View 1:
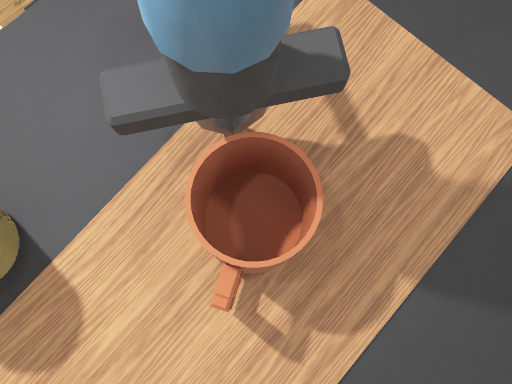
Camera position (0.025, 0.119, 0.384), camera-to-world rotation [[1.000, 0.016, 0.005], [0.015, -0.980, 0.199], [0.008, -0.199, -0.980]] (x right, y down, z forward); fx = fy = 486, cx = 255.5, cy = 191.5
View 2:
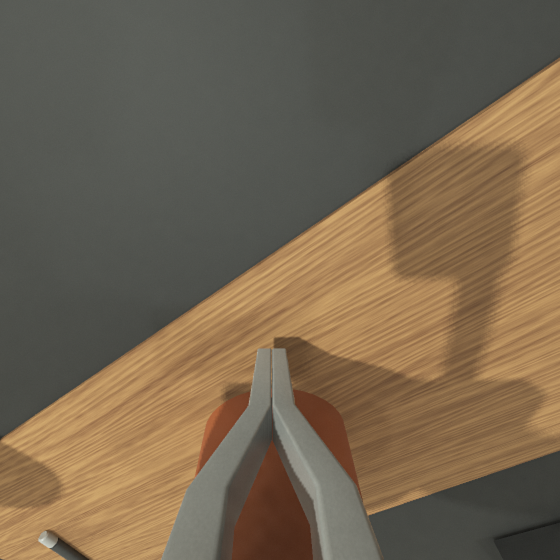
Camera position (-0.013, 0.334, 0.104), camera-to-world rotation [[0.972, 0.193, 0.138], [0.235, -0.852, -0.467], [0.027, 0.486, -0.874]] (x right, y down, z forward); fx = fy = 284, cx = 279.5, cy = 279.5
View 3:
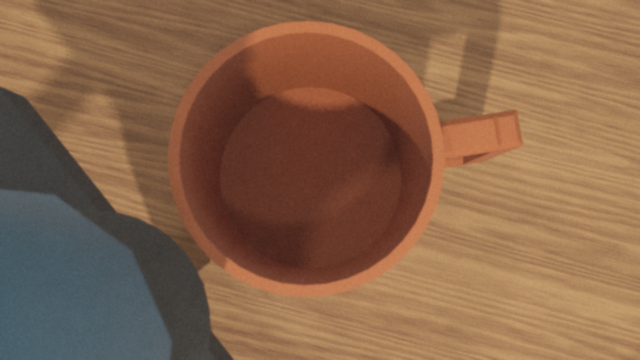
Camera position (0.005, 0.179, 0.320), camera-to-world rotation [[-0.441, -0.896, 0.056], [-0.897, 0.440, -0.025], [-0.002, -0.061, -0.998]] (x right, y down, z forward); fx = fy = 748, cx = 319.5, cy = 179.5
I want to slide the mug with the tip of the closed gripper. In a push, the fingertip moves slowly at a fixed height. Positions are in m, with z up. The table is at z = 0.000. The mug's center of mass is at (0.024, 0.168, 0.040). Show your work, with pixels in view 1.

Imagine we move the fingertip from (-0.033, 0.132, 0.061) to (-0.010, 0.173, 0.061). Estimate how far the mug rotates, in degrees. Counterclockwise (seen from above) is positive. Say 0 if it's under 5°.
Center of mass: (250, 219)
Path: (162, 268) to (200, 207)
Looking along the push, its line passes 0.032 m left of the center of mass.
Pushing on the left turns it clockwise.
Answer: -26
